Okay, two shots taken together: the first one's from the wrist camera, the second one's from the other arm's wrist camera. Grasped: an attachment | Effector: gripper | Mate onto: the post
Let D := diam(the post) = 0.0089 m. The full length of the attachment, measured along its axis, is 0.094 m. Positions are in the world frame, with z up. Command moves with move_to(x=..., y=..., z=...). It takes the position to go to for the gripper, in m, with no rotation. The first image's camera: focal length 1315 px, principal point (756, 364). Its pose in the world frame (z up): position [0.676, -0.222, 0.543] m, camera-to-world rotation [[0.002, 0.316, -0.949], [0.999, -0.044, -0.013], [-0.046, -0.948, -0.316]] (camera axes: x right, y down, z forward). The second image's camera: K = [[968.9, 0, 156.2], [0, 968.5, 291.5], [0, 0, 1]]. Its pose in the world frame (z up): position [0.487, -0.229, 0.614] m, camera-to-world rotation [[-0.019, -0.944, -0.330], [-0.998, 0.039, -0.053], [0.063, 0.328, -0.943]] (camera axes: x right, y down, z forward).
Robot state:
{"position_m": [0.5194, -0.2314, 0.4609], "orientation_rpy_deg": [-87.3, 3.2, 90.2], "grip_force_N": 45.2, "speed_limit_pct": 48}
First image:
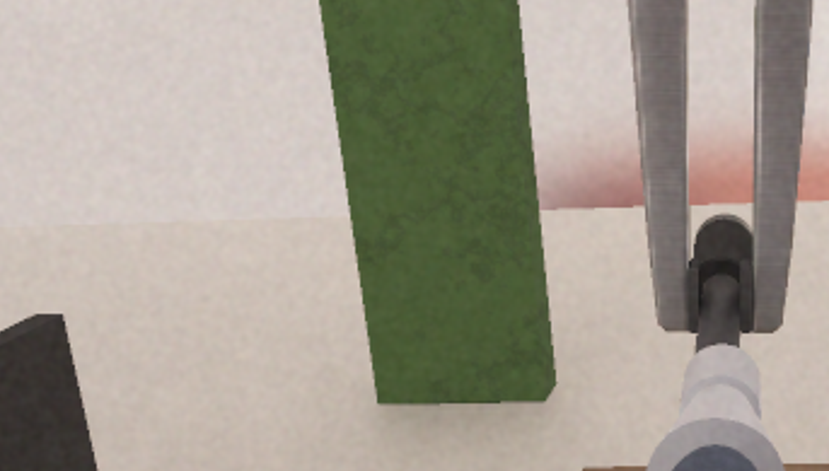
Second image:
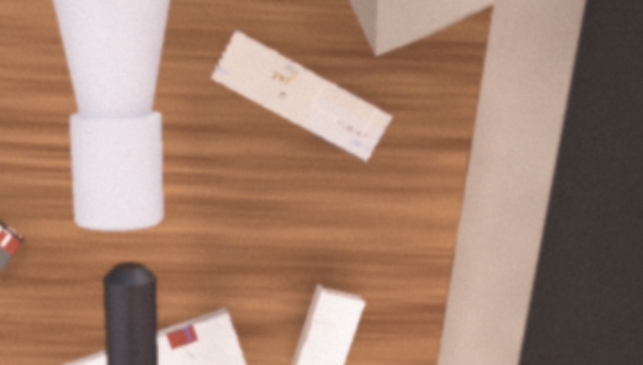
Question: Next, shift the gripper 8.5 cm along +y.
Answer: move_to(x=0.5194, y=-0.1464, z=0.4609)
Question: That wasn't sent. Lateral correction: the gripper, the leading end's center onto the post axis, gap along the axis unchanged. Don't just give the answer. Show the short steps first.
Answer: Now at [0.5194, -0.2314, 0.4609]
Move by [0.0000, -0.0014, -0.0012]
x: 0.5194 + 0.0000 = 0.5194
y: -0.2314 - 0.0014 = -0.2328
z: 0.4609 - 0.0012 = 0.4597
Final answer: move_to(x=0.5194, y=-0.2328, z=0.4597)
